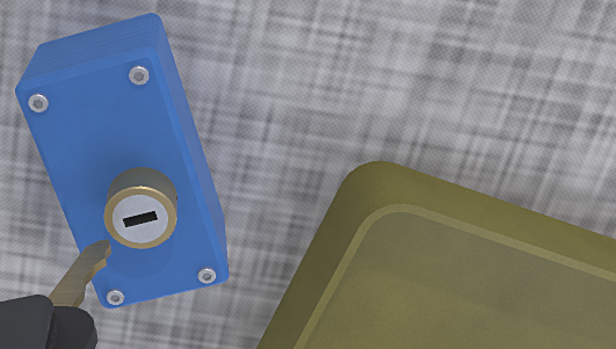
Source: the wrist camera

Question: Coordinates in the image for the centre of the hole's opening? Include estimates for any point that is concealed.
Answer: (140, 219)

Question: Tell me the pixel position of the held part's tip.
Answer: (105, 243)

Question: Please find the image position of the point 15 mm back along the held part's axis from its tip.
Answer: (80, 277)

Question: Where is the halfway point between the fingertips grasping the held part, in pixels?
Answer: (31, 334)

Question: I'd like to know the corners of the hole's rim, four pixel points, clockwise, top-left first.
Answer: (122, 218), (154, 210), (158, 219), (125, 227)

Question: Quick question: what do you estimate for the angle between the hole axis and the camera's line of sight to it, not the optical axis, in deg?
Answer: 33

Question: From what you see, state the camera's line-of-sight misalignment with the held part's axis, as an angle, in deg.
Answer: 39

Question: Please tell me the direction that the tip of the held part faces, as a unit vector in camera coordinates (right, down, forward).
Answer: [0.30, -0.32, 0.90]

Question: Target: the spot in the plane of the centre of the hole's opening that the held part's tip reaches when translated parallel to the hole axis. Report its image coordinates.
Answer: (106, 239)

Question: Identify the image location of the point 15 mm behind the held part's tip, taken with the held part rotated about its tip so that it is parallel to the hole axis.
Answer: (98, 281)

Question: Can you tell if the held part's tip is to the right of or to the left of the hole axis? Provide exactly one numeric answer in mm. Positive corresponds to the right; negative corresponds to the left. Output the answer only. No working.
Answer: -7.6

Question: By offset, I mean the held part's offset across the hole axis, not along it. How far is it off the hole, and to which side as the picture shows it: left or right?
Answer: 7.6 mm to the left

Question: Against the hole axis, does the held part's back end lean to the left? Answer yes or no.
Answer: yes

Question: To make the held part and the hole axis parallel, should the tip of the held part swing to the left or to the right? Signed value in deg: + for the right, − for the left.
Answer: -16

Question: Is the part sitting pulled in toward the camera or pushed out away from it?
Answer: Pushed out away from the camera, 7.1 mm.

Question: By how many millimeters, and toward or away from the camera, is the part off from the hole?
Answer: 7.1 mm away from the camera.
